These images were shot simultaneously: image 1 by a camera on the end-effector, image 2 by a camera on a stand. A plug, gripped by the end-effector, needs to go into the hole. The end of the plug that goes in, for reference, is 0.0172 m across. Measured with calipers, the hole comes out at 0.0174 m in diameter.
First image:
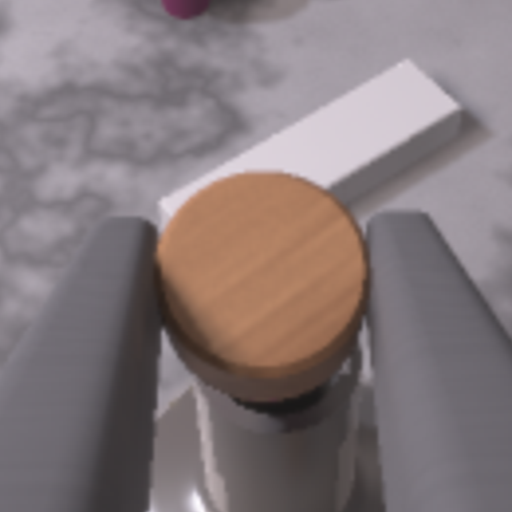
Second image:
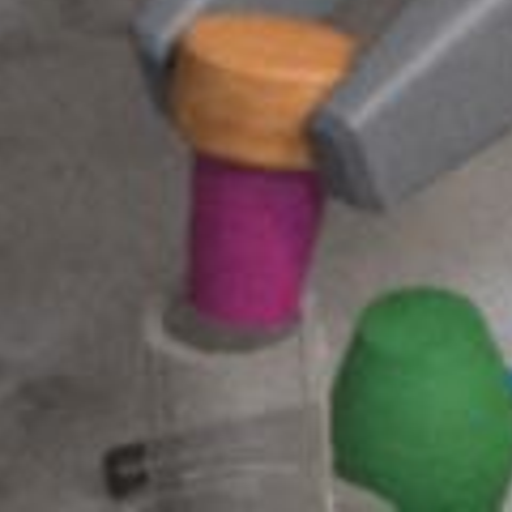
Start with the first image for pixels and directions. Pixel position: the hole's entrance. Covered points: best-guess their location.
[277, 357]
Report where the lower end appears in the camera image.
[263, 350]
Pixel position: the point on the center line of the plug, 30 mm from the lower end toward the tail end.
[263, 278]
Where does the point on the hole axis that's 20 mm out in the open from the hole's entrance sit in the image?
[274, 272]
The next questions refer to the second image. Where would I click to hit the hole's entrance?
[231, 315]
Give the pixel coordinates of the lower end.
[241, 305]
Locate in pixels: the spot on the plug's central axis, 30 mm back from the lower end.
[275, 71]
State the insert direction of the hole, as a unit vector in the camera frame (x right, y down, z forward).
[0.05, 0.94, 0.33]
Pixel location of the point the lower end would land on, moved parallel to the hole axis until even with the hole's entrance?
[242, 320]
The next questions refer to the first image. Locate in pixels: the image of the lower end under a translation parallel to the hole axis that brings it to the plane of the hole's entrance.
[264, 358]
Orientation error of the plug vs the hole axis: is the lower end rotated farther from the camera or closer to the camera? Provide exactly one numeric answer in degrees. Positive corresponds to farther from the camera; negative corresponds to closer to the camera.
15.5
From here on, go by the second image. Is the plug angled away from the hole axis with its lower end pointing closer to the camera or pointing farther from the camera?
Closer
